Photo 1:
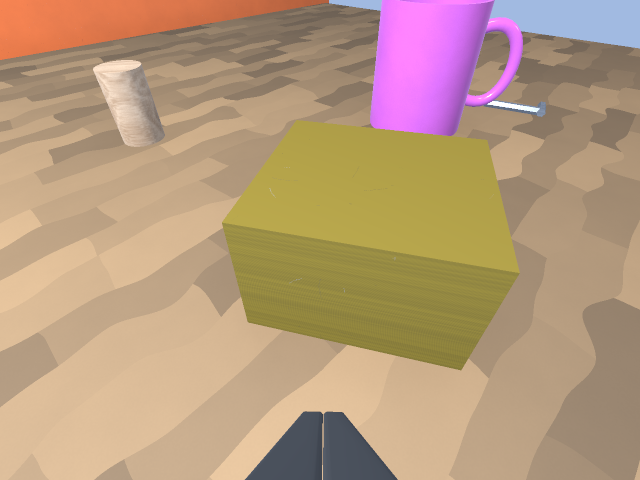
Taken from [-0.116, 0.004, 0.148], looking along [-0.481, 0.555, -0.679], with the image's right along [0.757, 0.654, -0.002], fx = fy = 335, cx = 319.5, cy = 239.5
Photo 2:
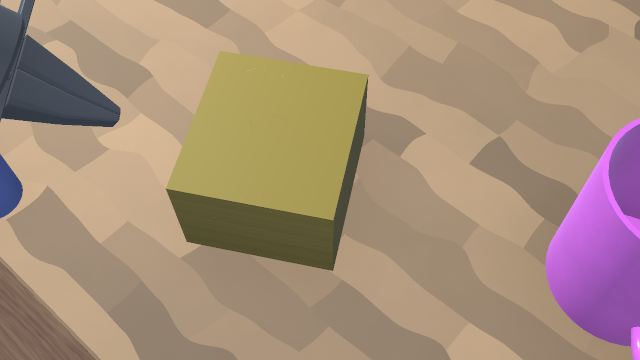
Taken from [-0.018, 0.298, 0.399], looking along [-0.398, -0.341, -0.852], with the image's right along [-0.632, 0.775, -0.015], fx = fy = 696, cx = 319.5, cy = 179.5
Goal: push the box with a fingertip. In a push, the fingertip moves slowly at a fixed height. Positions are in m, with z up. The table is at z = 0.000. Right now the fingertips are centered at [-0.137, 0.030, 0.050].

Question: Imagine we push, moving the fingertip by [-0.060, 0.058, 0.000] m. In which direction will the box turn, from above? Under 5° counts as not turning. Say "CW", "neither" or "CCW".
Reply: CW
